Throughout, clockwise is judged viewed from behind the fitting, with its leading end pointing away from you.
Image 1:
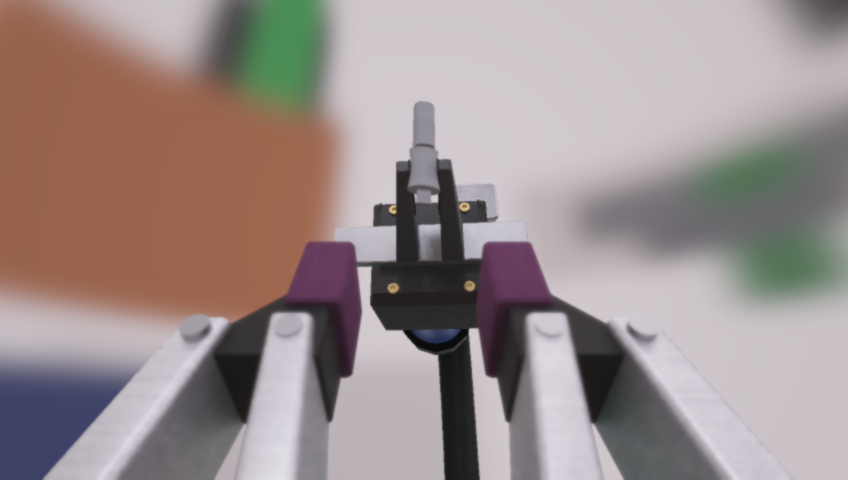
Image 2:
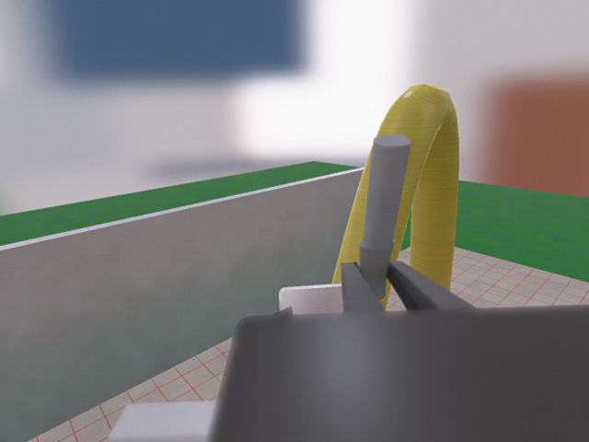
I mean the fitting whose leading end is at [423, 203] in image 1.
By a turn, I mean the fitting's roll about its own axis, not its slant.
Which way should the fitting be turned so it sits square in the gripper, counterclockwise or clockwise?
Clockwise
